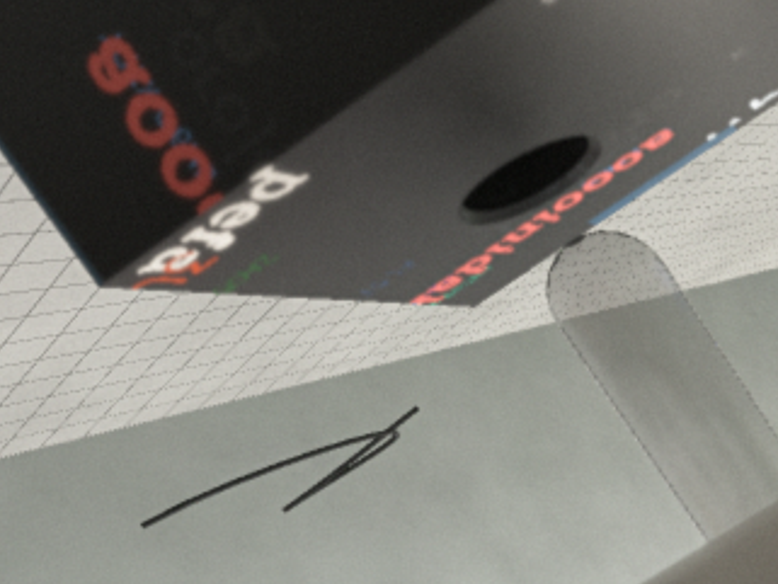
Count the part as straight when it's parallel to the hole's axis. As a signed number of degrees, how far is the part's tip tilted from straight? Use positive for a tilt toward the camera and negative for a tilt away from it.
+2°

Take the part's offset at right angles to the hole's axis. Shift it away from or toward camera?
Toward

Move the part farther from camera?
No
